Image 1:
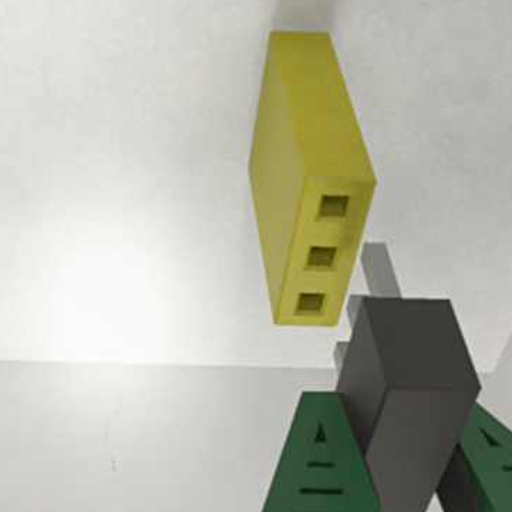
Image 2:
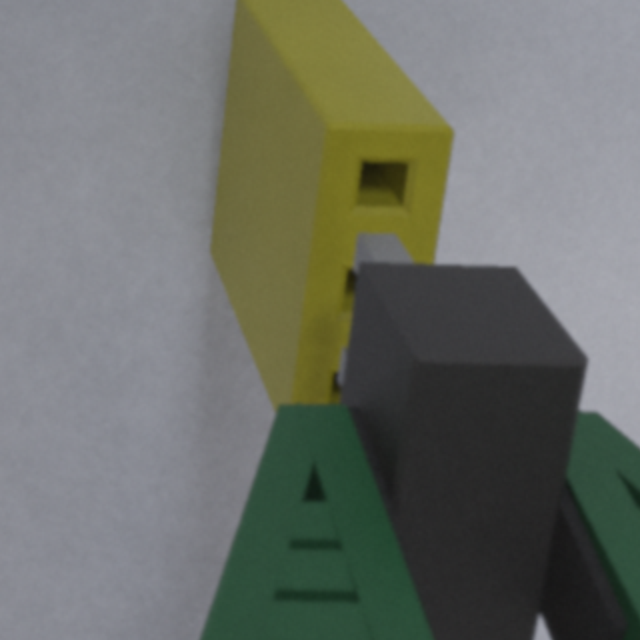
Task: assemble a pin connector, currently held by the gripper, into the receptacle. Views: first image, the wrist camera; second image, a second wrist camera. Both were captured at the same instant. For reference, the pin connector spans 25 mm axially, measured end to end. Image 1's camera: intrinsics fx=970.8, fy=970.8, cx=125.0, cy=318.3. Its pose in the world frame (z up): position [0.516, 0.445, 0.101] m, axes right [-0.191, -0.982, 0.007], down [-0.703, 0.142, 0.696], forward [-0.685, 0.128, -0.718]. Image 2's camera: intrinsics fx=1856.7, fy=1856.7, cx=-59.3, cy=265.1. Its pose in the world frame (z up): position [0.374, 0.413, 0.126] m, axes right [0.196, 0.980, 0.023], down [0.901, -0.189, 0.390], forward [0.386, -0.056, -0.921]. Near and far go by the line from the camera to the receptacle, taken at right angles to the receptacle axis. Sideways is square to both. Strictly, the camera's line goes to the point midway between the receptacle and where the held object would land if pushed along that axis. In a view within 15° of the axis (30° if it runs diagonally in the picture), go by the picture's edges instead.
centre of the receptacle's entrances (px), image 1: x=322, y=258
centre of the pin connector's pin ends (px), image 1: x=357, y=301
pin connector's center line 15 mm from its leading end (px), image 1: x=382, y=396
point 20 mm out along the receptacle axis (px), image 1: x=349, y=374
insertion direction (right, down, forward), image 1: [-0.01, -0.70, 0.72]
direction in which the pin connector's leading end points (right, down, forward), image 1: [-0.01, -0.70, 0.72]
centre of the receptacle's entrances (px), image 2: x=368, y=294
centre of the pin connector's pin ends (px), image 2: x=358, y=363
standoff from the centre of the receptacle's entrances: 0.90 cm
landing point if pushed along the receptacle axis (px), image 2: x=328, y=307
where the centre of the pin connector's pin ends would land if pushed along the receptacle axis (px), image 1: x=345, y=252
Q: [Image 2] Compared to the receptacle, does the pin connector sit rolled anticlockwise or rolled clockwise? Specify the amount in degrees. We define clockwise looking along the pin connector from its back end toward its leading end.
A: 0°
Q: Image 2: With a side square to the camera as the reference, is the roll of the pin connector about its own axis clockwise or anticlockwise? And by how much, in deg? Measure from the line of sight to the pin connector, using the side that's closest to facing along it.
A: clockwise, 31°
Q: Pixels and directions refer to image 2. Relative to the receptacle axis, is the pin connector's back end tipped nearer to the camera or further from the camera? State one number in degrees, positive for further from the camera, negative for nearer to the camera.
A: 0
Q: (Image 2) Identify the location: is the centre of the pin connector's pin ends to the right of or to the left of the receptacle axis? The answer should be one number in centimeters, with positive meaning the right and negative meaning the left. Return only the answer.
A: -0.29
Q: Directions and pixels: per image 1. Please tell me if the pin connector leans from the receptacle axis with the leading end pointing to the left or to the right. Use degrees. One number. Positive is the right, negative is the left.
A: 0
